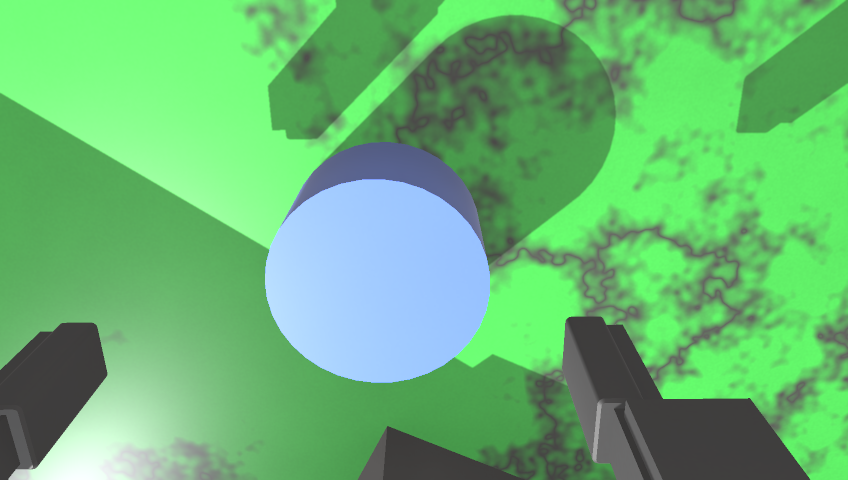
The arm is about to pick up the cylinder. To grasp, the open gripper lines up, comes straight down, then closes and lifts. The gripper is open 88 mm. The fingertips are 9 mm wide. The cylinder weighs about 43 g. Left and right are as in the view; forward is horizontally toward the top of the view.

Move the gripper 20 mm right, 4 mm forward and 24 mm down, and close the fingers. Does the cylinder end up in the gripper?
Yes

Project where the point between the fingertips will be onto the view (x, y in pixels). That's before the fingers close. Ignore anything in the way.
(436, 274)

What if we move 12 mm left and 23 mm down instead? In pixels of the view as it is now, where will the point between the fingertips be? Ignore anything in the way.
(291, 292)

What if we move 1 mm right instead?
(336, 346)

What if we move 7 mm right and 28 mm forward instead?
(366, 208)

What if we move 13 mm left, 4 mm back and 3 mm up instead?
(264, 372)

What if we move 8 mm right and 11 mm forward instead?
(373, 293)

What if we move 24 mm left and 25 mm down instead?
(238, 289)

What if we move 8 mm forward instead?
(330, 311)
